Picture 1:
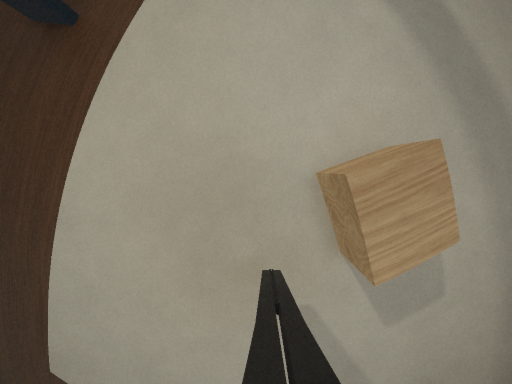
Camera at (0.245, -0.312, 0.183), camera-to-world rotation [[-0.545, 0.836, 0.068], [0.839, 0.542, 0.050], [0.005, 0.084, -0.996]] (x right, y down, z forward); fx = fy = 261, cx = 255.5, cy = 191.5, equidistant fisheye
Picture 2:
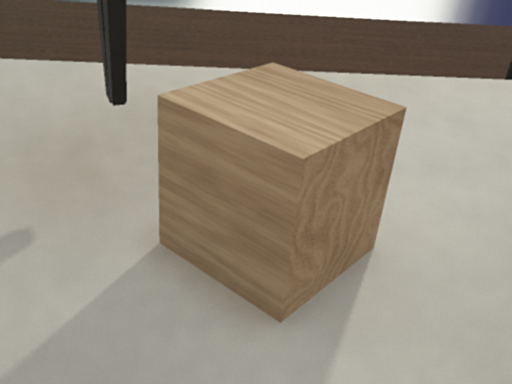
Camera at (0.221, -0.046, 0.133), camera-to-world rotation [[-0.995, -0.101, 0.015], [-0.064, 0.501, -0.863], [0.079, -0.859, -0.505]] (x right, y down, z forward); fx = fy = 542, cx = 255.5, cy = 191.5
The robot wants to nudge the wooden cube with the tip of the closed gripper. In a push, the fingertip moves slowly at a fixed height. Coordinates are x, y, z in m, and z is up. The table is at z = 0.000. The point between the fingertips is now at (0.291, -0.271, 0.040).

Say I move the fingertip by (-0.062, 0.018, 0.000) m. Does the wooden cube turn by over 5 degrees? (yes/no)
yes

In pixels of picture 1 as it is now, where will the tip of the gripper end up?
(355, 202)

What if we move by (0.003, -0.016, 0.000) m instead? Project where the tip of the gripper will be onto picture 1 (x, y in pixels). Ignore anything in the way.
(244, 263)

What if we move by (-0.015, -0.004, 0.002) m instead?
(279, 252)

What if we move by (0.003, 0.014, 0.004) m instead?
(287, 292)

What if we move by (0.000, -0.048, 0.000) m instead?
(200, 230)
